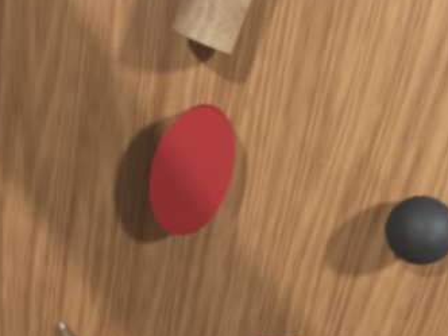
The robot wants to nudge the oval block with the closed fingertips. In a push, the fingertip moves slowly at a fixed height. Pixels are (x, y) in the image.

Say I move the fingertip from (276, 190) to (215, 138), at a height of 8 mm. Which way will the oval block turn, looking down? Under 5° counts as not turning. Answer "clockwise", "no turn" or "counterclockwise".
counterclockwise
